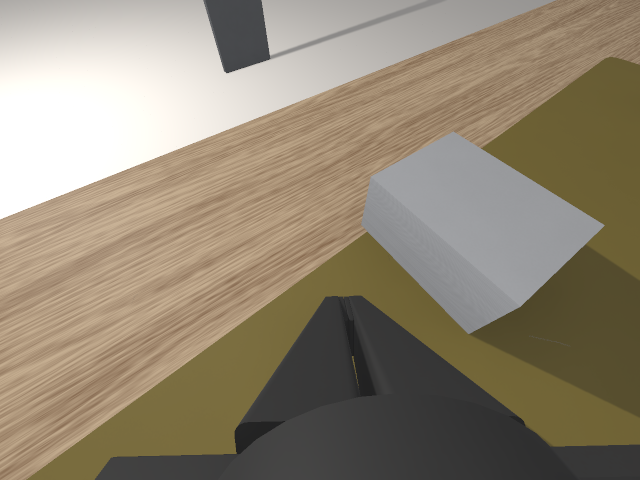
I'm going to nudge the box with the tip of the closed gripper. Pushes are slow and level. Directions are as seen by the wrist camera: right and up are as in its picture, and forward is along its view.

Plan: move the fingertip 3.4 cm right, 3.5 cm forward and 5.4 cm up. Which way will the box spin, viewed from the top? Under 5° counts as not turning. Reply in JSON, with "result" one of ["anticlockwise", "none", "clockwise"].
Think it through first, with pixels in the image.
The push goes from [343, 312] to [397, 202].
In the image, it goes mostly up.
The center of mass is at [460, 225]. Projected to the push's height, it's at [454, 232].
The push's line passes left of the center of mass.
Pushing up, left of the center of mass, turns it clockwise.
Answer: {"result": "clockwise"}
